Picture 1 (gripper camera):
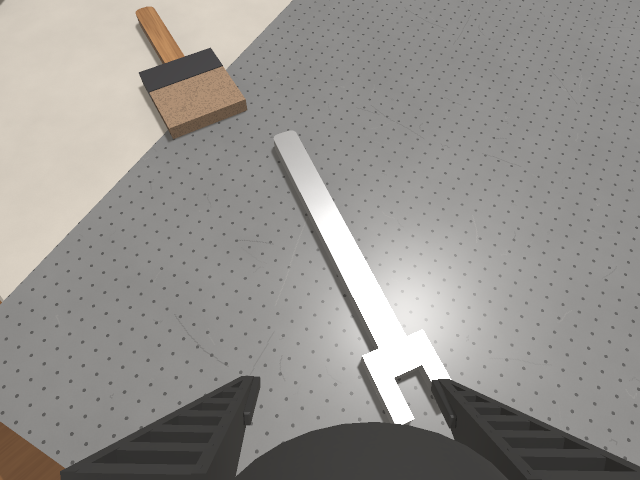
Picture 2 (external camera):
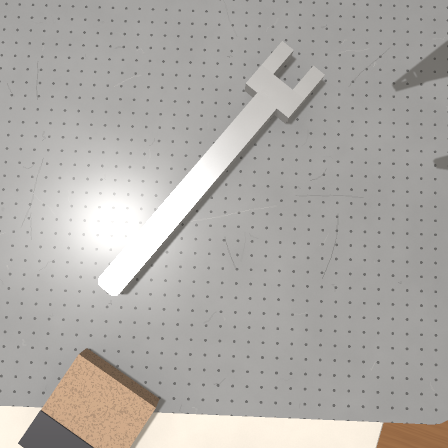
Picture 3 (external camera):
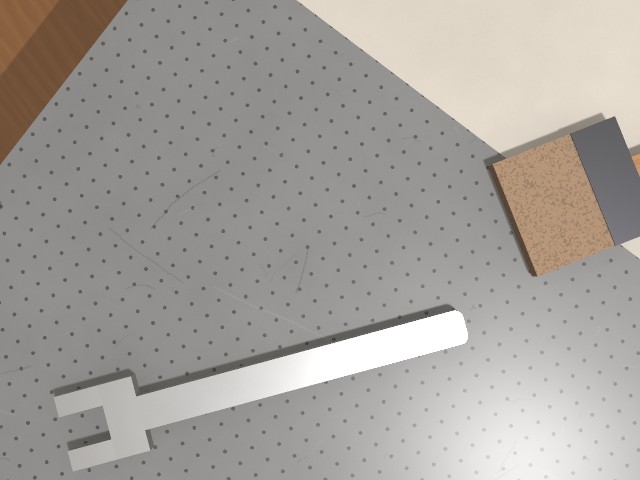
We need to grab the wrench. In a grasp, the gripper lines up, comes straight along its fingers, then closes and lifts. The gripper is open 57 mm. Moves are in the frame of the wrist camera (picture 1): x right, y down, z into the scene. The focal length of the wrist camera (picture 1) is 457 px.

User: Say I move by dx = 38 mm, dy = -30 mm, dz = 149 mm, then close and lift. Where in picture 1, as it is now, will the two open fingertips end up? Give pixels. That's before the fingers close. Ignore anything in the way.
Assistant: (346, 266) and (433, 267)

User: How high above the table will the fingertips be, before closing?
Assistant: 7 mm

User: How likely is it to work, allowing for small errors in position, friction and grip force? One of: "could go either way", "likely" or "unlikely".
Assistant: unlikely

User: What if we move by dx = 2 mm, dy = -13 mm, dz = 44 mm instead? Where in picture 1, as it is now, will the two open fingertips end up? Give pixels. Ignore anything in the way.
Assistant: (279, 319) and (411, 322)

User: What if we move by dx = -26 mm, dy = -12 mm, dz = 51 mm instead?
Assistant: (216, 319) and (344, 321)

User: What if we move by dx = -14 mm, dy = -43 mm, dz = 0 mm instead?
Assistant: (219, 252) and (390, 255)

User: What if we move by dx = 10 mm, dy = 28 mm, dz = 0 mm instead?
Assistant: (290, 465) and (460, 468)

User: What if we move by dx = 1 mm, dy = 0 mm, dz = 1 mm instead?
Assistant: (265, 380) and (434, 383)

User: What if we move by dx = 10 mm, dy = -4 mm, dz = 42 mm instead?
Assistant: (296, 341) and (429, 343)

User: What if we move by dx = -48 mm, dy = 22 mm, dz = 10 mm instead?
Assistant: (128, 433) and (288, 435)

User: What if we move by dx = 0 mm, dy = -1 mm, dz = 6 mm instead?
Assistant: (262, 373) and (427, 376)
